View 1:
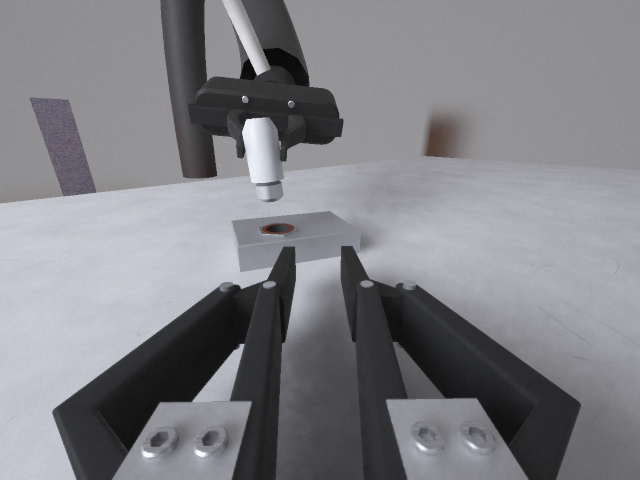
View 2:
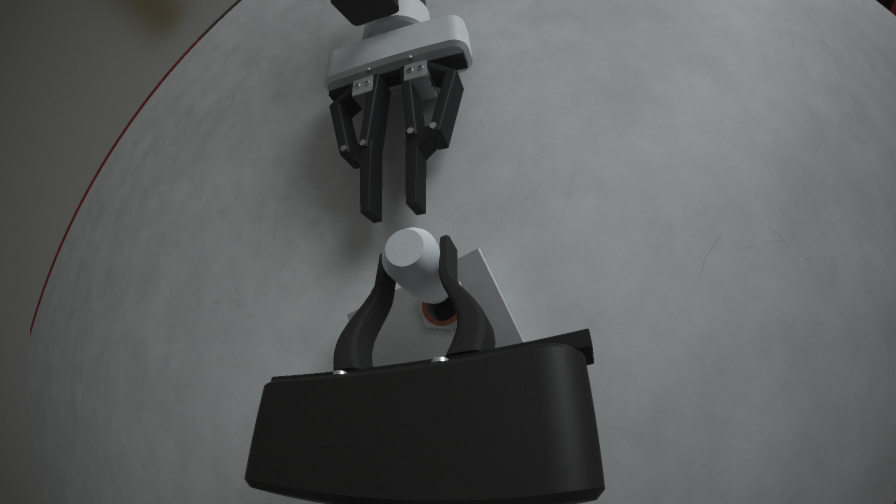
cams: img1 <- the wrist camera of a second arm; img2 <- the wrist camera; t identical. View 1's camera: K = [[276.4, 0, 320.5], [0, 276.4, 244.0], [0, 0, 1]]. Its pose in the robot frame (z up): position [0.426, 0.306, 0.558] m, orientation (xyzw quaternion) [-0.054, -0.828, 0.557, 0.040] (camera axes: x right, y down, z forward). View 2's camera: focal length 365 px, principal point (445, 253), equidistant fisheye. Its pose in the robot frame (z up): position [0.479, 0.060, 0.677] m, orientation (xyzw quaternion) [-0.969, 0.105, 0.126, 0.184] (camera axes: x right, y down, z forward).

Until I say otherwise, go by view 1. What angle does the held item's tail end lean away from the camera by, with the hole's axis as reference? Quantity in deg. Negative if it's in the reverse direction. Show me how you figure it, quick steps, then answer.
If it were straight, the held item would be seen about 77° from end-on
It's seen about 77° from end-on
Its tail end leans 77 - 77 = 0°
Final answer: 0
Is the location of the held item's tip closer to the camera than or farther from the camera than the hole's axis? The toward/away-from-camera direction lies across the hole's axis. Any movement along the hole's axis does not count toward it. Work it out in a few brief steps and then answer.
View 1: tip at (271, 200), hole at (278, 228)
View 2: tip at (435, 287), hole at (442, 304)
Let g be the gap along the axis, d the offset away from view 1's camera, and s the offset to the right in view 1
s ≈ -3.8 mm
In view 1 it looks 19.9 mm out along the axis: 0.95 g + 0.32 d = 19.9
In view 2 it looks 7.7 mm out along the axis: 0.35 g - 0.7 d + 0.62 s = 7.7
Solving: g = 22.1 mm, d = -3.3 mm
Final answer: Closer
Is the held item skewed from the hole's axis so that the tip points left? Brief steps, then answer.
Tip at (271, 200)
50 mm back along its center line: (258, 121)
If it were straight, that would be at (266, 121)
The difference has a component of 7.9 px left
At about 1.63 px/mm, that's 7.9 / 1.63 = 4.8 mm
Its tail end leans asin(4.8 / 50) = 6° that way, so its tip points right
Final answer: No
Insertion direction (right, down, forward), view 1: [-0.01, 0.93, 0.38]
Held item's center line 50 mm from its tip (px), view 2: (405, 249)
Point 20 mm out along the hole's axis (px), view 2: (430, 296)
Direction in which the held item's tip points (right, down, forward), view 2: [0.19, 0.36, 0.91]
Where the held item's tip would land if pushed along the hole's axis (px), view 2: (447, 297)
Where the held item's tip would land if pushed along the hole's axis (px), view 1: (273, 230)
